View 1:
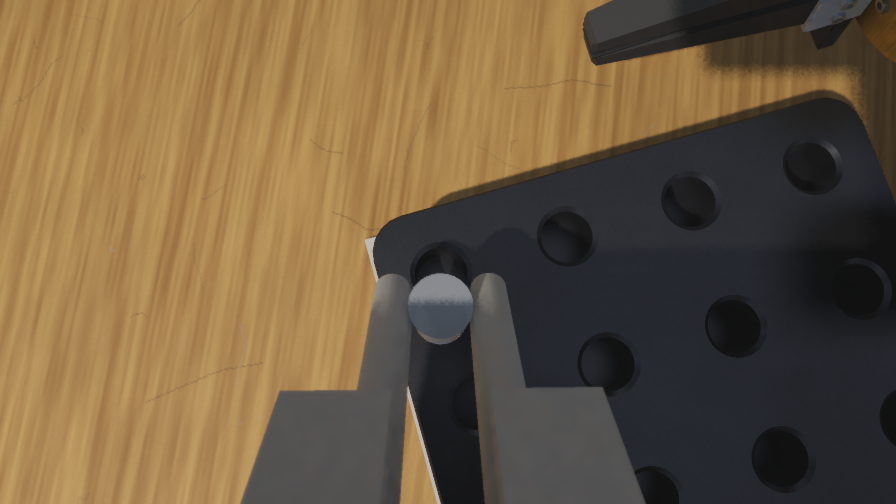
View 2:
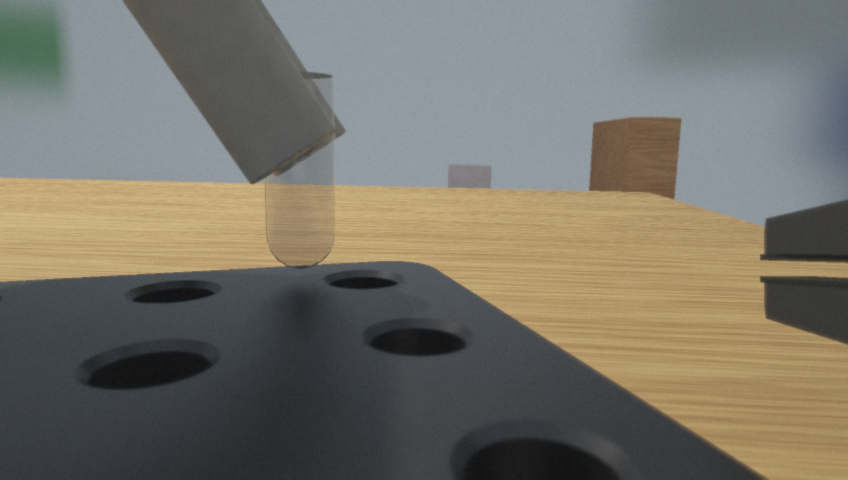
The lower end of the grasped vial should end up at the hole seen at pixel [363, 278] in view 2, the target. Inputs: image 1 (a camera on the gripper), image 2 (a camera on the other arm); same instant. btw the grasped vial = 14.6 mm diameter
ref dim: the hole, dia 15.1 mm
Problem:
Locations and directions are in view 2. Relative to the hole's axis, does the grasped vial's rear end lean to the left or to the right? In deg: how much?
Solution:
0 degrees
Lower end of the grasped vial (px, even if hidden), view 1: (440, 318)
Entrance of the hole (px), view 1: (441, 272)
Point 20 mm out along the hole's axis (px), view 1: (441, 261)
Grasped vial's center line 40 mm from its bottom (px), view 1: (440, 306)
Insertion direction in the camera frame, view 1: [-0.01, 0.17, 0.99]
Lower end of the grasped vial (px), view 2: (301, 267)
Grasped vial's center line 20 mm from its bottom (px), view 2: (299, 174)
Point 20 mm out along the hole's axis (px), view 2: (363, 187)
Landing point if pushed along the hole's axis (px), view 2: (301, 278)
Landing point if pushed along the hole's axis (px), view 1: (440, 319)
